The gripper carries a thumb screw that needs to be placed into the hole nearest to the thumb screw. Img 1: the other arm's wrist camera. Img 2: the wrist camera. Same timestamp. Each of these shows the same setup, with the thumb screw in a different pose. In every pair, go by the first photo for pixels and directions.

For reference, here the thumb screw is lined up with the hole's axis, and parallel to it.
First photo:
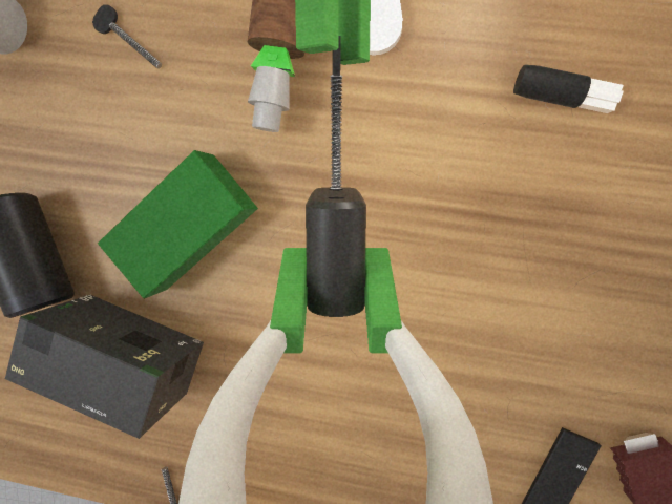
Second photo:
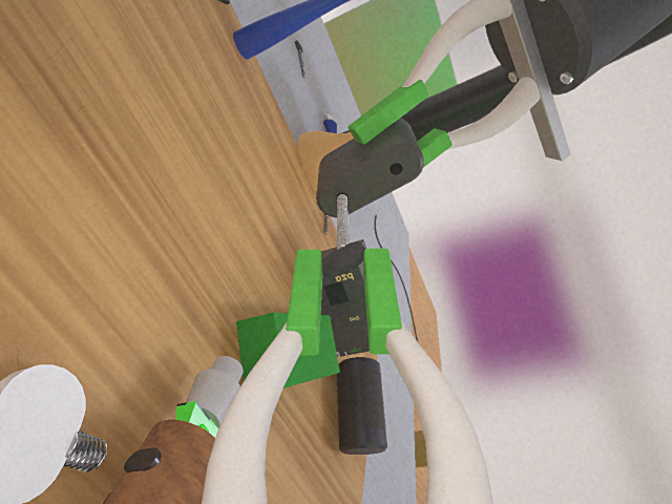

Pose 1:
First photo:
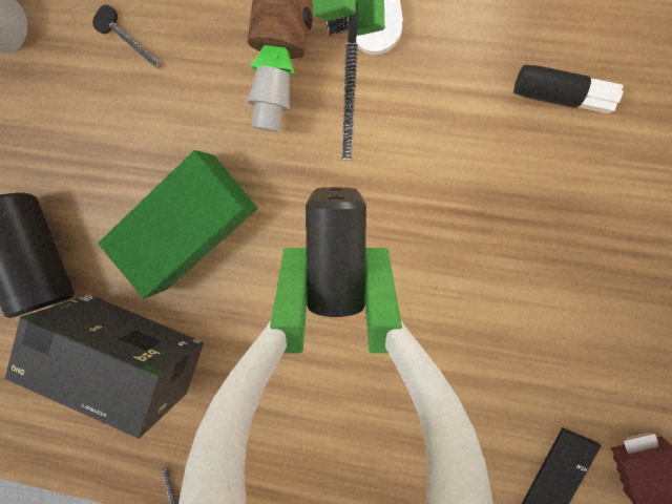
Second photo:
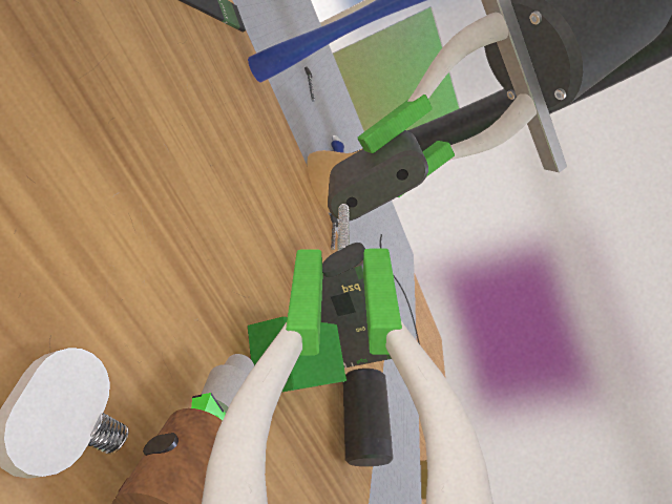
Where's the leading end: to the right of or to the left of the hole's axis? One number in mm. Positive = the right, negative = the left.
+3.4
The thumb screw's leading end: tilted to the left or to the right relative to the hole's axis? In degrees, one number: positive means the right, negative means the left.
-2
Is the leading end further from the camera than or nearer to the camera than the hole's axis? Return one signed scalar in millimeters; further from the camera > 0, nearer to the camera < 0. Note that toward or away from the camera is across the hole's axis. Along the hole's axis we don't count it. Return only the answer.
+1.8
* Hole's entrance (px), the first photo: (336, 189)
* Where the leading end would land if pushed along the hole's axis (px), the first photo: (346, 189)

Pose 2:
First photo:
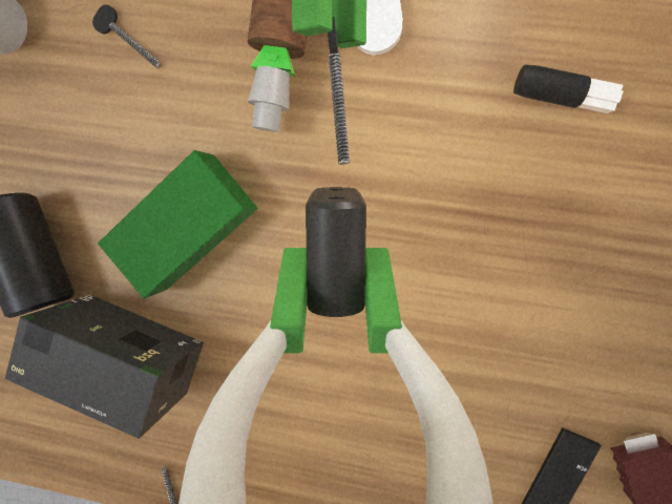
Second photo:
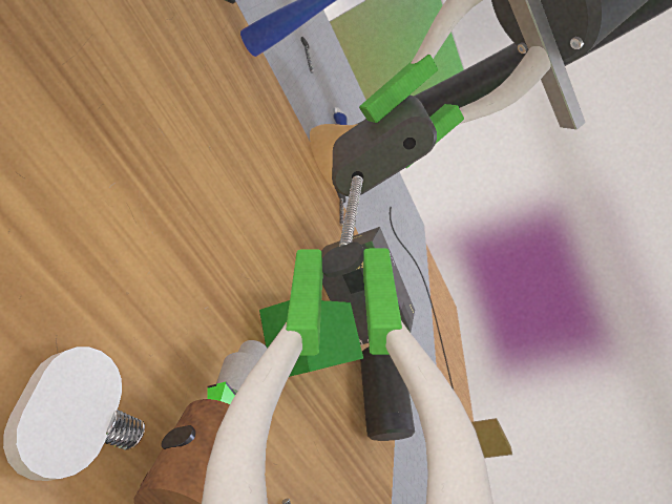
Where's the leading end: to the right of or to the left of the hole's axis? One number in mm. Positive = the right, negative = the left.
+2.5
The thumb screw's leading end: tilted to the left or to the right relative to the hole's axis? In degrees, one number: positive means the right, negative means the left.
+5
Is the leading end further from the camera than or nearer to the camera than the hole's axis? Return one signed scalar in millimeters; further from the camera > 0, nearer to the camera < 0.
-1.2
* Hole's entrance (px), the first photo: (336, 189)
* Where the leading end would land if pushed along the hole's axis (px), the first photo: (343, 190)

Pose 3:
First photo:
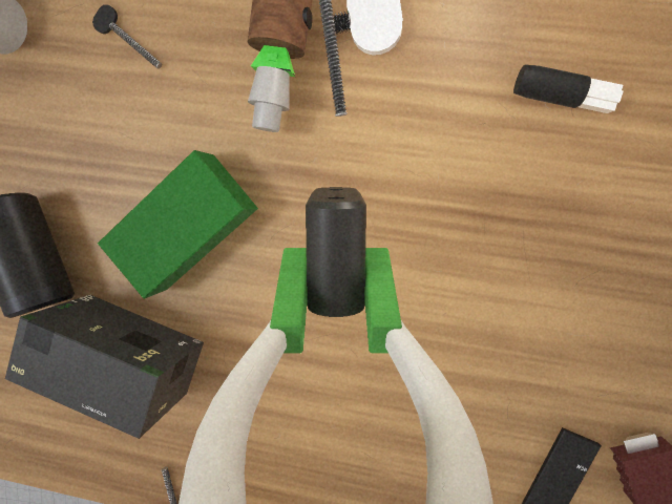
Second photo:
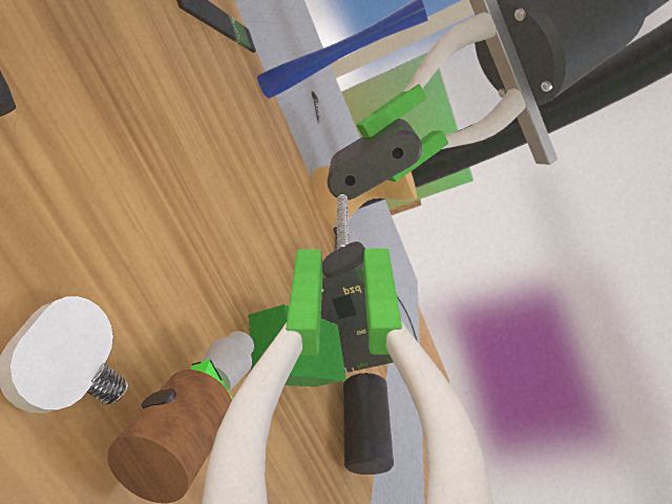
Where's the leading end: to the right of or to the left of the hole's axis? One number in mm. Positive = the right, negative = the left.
+1.5
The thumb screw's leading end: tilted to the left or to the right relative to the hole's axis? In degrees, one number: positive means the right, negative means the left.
+8
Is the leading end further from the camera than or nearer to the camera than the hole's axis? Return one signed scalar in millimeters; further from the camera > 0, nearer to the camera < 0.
+2.4
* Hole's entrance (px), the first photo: (336, 189)
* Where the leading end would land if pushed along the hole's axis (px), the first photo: (341, 188)
